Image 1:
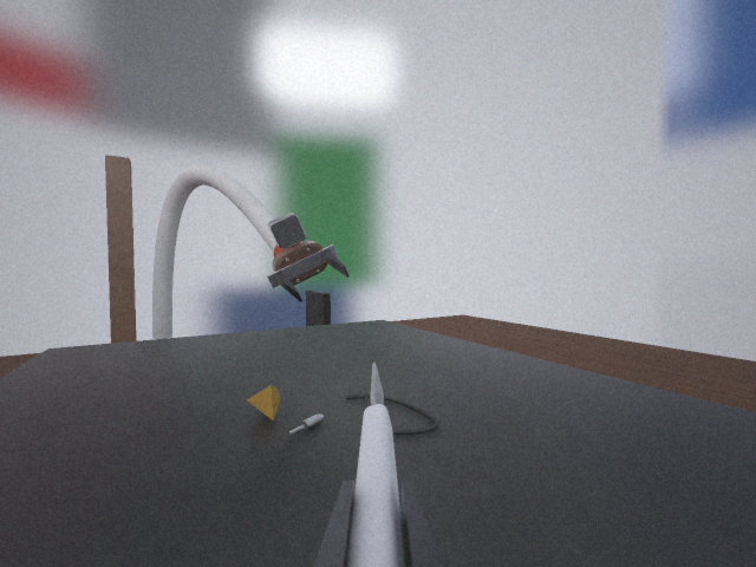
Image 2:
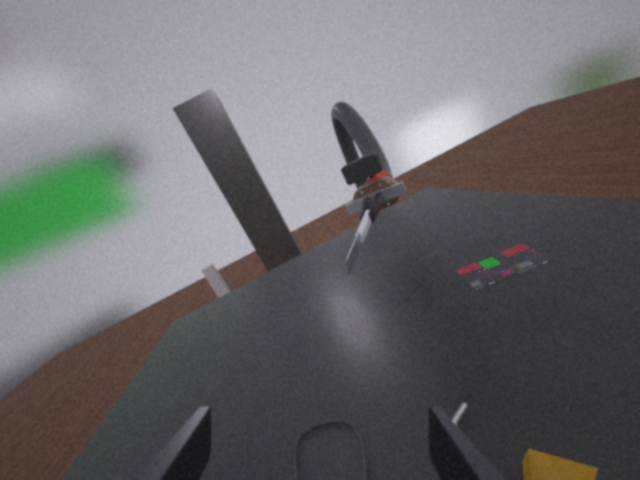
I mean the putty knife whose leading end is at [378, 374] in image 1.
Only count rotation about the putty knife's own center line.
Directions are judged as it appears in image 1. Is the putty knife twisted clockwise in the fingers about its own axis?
No

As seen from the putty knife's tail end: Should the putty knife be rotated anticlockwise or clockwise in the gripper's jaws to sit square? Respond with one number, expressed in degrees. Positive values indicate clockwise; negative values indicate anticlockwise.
14
